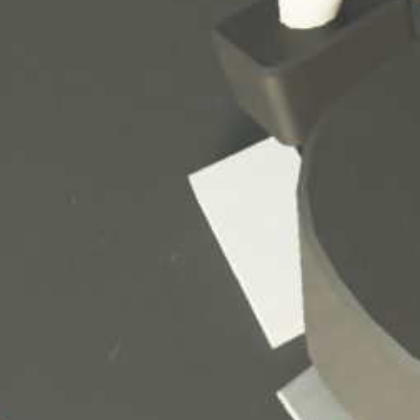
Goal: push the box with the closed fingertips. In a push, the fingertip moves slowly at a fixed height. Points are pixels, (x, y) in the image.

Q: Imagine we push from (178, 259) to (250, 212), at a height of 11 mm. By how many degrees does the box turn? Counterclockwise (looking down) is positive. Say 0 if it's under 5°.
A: -24
